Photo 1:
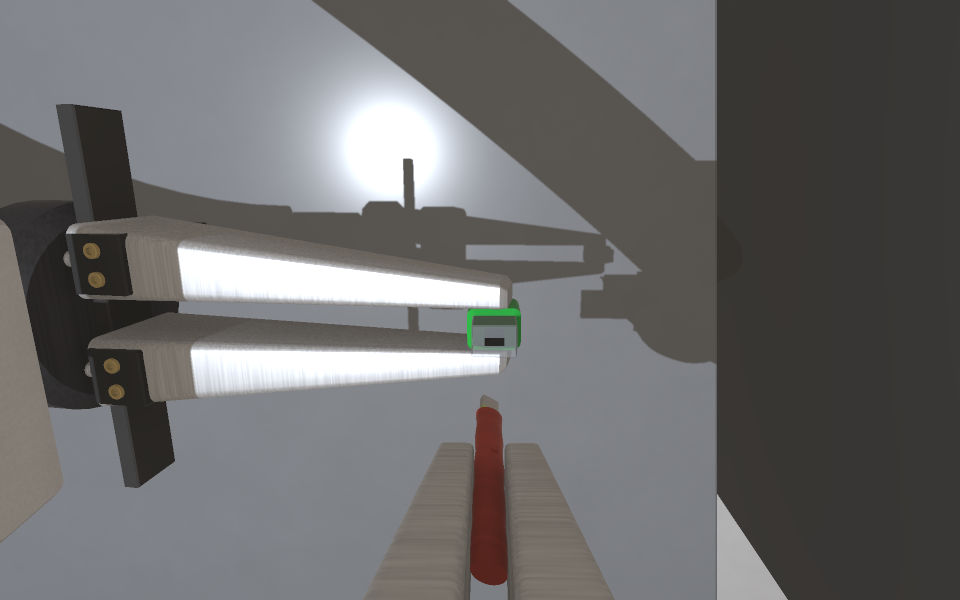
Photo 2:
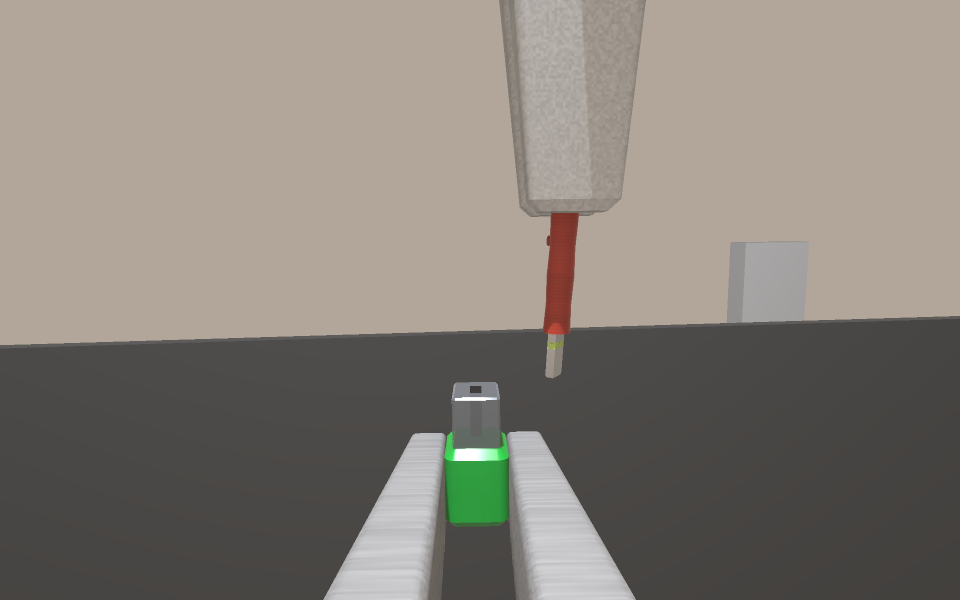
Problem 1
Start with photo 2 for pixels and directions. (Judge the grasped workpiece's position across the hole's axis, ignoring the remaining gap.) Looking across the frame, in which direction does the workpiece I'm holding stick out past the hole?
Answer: To the right.
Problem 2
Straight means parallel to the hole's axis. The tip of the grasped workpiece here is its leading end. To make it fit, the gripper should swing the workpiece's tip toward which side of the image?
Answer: Right
